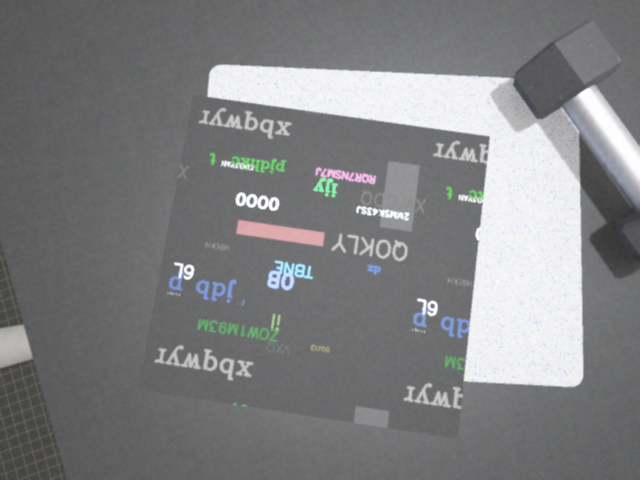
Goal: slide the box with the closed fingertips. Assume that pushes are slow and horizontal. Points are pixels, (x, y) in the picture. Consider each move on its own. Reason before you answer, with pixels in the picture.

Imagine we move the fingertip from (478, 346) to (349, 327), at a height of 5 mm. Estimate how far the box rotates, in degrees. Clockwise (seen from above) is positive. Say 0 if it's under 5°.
Center of mass: (319, 261)
Looking along the push, its line passes 47 mm left of the center of mass.
Pushing on the left turns it clockwise.
Answer: 23

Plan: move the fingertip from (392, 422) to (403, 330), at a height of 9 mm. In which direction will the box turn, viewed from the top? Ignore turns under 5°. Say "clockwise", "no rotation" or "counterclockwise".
Center of mass: (319, 261)
Looking along the push, its line passes 72 mm right of the center of mass.
Pushing on the right turns it counterclockwise.
Answer: counterclockwise

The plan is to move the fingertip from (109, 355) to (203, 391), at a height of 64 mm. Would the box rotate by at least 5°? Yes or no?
Center of mass: (319, 261)
Looking along the push, its line passes 102 mm right of the center of mass.
Pushing on the right turns it counterclockwise.
Answer: Yes

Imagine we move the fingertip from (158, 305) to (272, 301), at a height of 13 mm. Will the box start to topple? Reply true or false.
Center of mass: (319, 261)
The push is 13 mm up, and the edge of the base is 111 mm past the center of mass.
Tipping takes table friction over about 8.5, and most tables have less.
Answer: false

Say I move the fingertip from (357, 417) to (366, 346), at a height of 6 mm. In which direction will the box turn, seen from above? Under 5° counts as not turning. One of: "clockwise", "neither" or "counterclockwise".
Center of mass: (319, 261)
Looking along the push, its line passes 46 mm right of the center of mass.
Pushing on the right turns it counterclockwise.
Answer: counterclockwise

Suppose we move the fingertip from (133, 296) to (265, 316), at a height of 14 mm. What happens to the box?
Center of mass: (319, 261)
Looking along the push, its line passes 47 mm right of the center of mass.
Pushing on the right turns it counterclockwise.
Answer: It slides, and turns counterclockwise by about 20° (seen from above).

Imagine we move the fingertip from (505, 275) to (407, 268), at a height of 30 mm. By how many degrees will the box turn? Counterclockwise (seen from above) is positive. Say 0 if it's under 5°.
Center of mass: (319, 261)
The line of the push goes through the center of mass.
That leaves almost no lever to turn it.
Answer: 0

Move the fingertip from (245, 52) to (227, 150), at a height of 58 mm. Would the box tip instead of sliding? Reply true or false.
Center of mass: (319, 261)
The push is 58 mm up, and the edge of the base is 107 mm past the center of mass.
Tipping takes table friction over about 1.8, and most tables have less.
Answer: false
